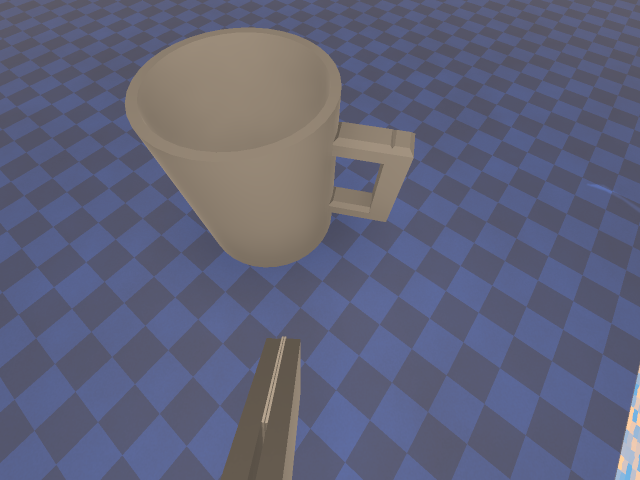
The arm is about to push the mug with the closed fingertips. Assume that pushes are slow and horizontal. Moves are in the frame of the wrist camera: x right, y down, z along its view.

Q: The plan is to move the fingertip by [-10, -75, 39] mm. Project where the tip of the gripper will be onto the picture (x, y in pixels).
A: [275, 178]

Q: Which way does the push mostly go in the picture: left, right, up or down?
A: up

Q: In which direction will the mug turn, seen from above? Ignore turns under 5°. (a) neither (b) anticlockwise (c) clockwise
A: a
